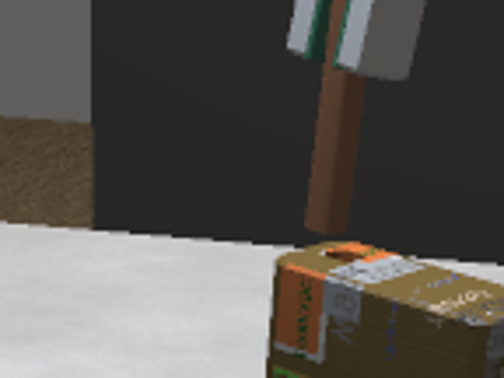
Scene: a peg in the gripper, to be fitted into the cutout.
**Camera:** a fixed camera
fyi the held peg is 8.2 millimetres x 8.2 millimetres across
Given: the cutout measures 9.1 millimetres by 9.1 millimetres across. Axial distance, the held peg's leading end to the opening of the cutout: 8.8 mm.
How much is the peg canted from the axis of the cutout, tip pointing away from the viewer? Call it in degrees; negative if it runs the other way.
-2
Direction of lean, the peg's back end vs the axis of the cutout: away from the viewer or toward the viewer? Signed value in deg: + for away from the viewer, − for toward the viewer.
2
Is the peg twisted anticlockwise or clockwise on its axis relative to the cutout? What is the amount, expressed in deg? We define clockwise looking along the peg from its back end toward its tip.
Unclear from this view: probably between 20° clockwise and 29° anticlockwise. I'd look again from closer, or from another side.
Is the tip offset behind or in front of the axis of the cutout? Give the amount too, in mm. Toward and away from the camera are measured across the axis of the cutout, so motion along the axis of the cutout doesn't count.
Unclear from this view: probably between 21.0 mm in front and 7.0 mm in front. A closer look or another angle would help.
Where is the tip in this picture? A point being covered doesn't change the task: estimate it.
[325, 229]
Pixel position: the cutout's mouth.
[344, 255]
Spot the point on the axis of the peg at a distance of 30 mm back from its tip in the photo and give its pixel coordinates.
[340, 106]
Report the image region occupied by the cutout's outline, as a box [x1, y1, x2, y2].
[319, 248, 369, 263]
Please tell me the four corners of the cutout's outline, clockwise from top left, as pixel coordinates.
[319, 254], [340, 248], [369, 257], [348, 263]
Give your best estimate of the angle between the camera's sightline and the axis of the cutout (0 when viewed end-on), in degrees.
74°
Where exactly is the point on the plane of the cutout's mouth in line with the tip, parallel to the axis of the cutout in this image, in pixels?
[322, 264]
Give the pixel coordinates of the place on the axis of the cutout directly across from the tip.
[348, 221]
